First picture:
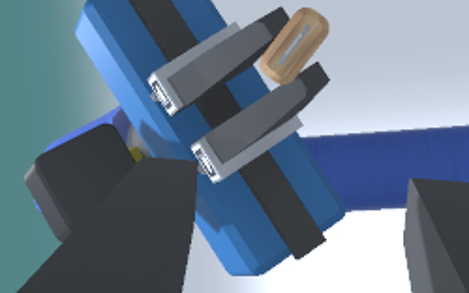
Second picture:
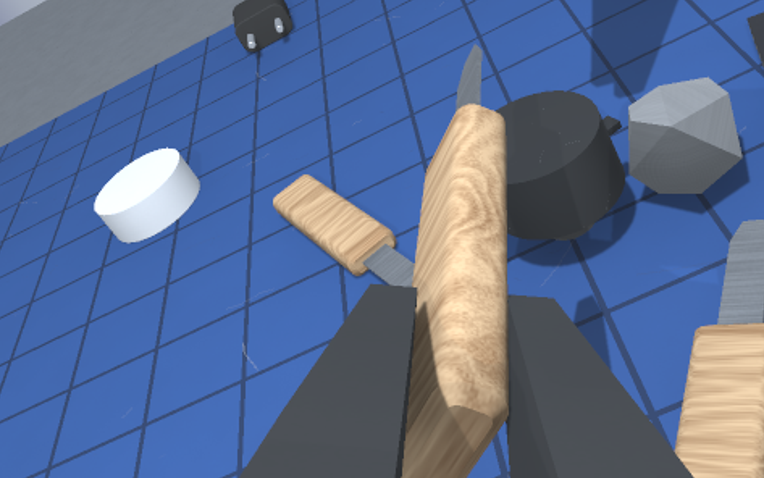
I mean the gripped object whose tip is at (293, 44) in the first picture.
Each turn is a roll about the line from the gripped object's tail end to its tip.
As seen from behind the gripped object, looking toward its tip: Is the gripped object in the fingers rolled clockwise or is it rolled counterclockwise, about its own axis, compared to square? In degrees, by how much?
clockwise, 19°

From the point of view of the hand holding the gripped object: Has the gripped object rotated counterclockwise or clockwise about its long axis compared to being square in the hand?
clockwise

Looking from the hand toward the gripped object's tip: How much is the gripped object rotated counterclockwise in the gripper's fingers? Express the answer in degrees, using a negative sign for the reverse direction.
-19

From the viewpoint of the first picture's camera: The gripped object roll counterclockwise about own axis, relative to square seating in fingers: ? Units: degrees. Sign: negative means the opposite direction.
19
